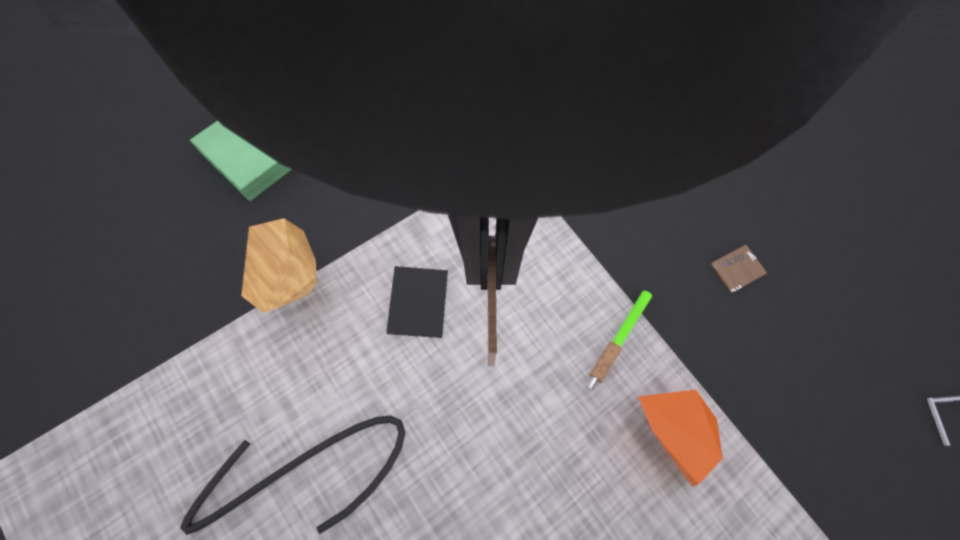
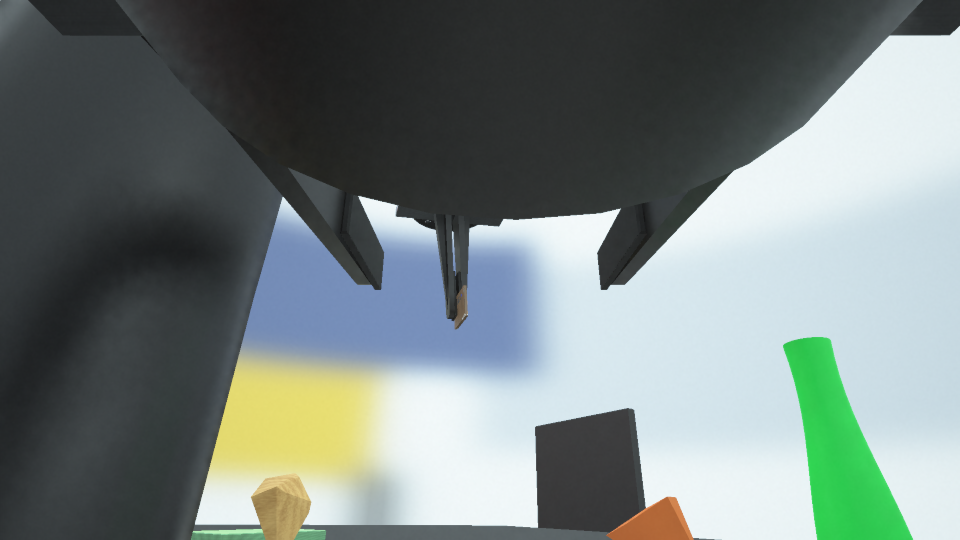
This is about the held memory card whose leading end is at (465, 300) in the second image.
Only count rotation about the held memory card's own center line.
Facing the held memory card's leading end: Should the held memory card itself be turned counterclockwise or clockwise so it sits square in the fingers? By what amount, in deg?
0°
